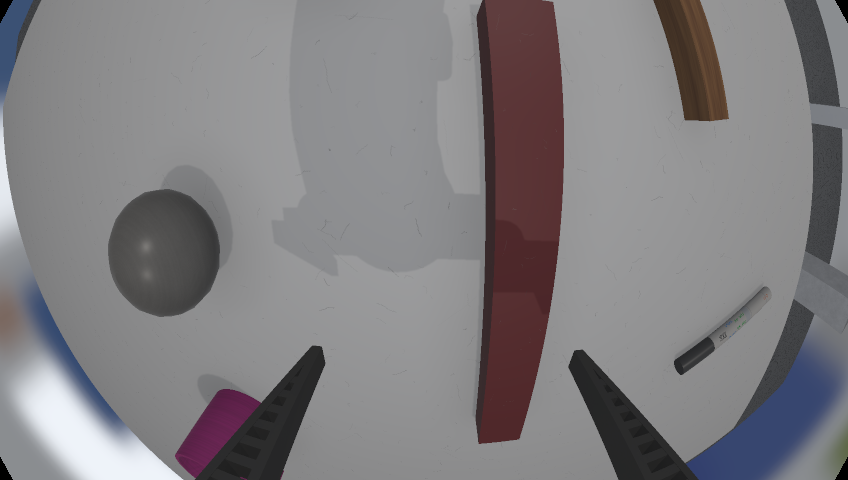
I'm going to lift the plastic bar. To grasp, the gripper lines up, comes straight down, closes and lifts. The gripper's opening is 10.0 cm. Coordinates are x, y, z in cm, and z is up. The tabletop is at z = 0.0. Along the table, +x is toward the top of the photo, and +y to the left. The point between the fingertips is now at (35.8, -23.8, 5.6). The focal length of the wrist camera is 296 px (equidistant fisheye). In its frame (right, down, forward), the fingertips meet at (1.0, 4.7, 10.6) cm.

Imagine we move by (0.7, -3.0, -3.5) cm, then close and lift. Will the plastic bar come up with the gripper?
Yes
